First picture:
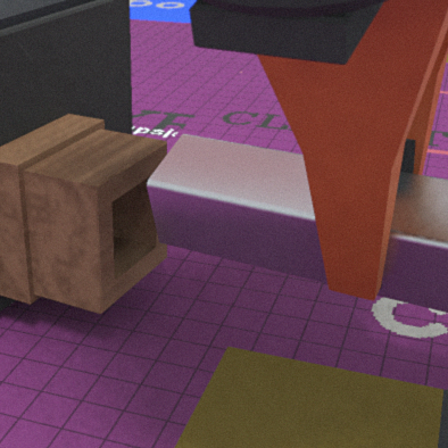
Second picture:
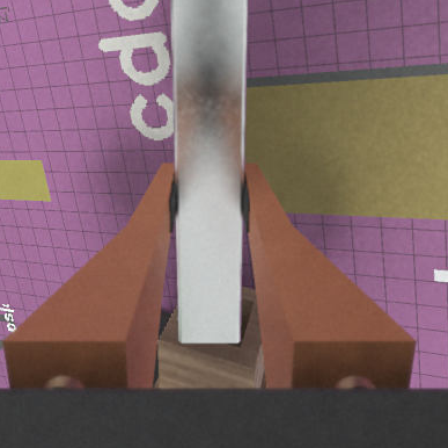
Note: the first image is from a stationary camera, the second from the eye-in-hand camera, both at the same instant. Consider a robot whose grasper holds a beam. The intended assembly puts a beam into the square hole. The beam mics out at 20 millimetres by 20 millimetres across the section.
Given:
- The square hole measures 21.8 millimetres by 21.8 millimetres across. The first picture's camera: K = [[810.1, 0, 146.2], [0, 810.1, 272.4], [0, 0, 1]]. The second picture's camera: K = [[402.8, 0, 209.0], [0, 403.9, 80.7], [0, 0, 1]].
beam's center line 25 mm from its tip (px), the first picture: (267, 208)
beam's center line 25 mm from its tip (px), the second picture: (209, 253)
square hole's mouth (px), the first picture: (135, 225)
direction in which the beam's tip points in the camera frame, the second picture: [0.00, 0.97, 0.24]
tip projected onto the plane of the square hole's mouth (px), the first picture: (134, 180)
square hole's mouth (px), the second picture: (219, 315)
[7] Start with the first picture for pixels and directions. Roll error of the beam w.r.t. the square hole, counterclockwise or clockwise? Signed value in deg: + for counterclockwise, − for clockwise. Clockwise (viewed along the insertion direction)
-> 19
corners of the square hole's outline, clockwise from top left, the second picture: (202, 288), (254, 301), (240, 347), (181, 330)
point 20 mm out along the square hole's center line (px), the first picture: (205, 242)
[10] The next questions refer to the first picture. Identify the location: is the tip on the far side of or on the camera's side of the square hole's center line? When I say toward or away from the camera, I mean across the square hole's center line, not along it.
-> camera's side
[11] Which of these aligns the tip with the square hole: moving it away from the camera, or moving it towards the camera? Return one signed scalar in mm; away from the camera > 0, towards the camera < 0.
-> 6.0
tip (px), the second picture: (209, 317)
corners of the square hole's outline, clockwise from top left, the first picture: (111, 202), (156, 172), (156, 246), (114, 280)
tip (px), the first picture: (172, 188)
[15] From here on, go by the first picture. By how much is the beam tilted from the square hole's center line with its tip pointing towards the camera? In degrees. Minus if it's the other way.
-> 0
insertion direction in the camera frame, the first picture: [-0.87, -0.23, 0.44]
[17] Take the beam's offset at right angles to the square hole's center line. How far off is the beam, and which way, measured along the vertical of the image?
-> 11.0 mm toward the top
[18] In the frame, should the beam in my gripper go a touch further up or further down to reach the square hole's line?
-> down
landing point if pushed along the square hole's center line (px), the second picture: (209, 342)
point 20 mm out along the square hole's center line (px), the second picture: (219, 269)
